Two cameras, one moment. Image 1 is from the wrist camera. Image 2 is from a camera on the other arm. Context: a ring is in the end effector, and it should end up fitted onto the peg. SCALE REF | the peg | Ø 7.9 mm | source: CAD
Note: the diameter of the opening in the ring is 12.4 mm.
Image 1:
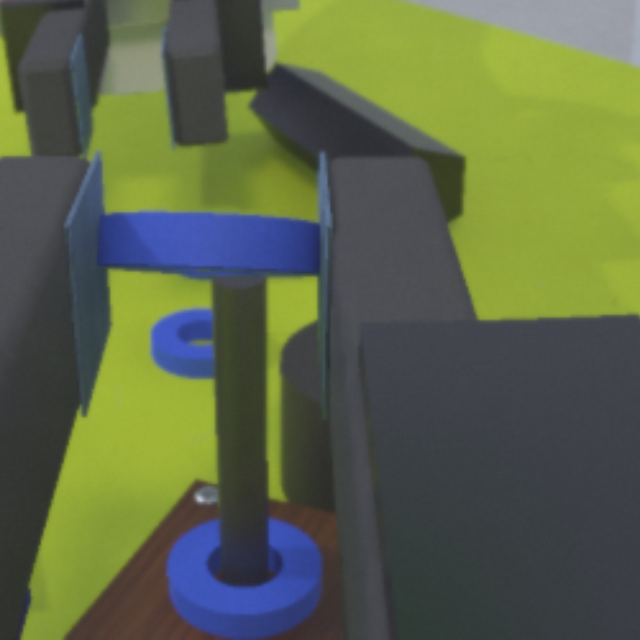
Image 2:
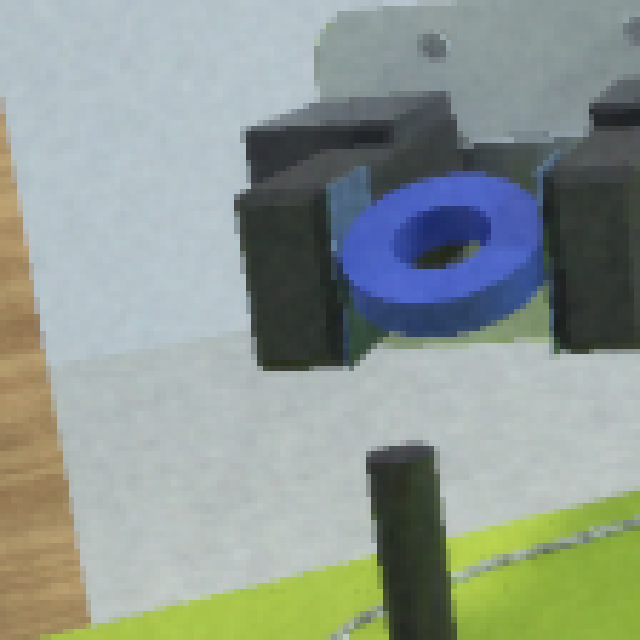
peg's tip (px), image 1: [238, 275]
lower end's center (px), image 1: [208, 272]
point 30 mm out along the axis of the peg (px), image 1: [235, 69]
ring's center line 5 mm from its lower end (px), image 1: [210, 228]
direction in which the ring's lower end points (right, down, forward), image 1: [-0.03, 0.97, -0.23]
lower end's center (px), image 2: [451, 273]
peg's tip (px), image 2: [400, 453]
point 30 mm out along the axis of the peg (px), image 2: [367, 182]
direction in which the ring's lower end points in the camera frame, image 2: [0.13, 0.71, 0.69]
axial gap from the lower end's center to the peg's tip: 14.8 mm
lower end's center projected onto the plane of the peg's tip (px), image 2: [464, 390]
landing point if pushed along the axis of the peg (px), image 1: [211, 384]

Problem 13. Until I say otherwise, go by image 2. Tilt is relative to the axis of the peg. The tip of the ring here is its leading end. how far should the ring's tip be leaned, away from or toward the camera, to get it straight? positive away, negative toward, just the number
-28°

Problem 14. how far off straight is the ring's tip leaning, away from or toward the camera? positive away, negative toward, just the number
+28°

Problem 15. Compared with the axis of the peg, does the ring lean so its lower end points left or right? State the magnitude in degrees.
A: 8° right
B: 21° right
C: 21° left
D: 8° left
A

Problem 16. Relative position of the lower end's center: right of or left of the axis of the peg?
right

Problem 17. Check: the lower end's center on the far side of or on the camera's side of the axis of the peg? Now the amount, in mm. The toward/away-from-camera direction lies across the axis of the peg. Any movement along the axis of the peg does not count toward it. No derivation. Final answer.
27.5 mm to the far side
